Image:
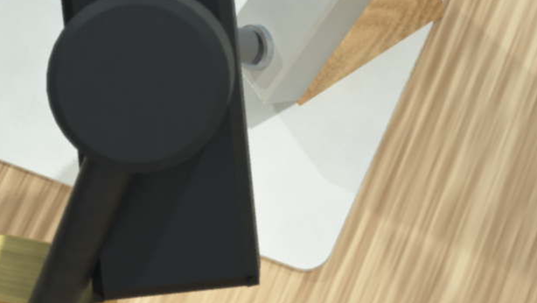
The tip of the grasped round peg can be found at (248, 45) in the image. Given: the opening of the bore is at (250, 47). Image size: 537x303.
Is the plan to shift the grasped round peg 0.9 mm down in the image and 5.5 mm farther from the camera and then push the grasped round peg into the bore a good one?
No. Tilt the grasped round peg's rear end 4 degrees down in the image, pivoting on its tip. Then make that move, and guide it straight in.
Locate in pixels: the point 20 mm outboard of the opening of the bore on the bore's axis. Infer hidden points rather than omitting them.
(211, 50)
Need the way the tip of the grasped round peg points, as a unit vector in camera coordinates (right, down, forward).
[0.64, -0.01, 0.77]
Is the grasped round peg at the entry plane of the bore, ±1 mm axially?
no
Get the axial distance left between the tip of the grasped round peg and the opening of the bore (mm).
6.8 mm
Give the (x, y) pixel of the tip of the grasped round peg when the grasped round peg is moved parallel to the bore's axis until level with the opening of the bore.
(261, 44)
